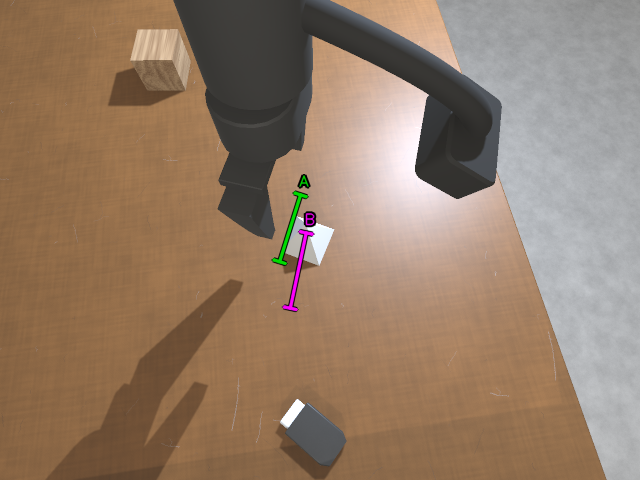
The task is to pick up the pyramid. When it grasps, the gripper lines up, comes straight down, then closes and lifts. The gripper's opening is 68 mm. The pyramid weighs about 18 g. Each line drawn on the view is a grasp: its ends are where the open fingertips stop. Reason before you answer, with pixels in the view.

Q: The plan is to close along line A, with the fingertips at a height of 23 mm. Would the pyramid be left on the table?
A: Open fingertips: (279, 261) and (300, 194)
Way in: clear.
Between the pads: nothing. They close 1 mm to the side of it.
Answer: Yes.
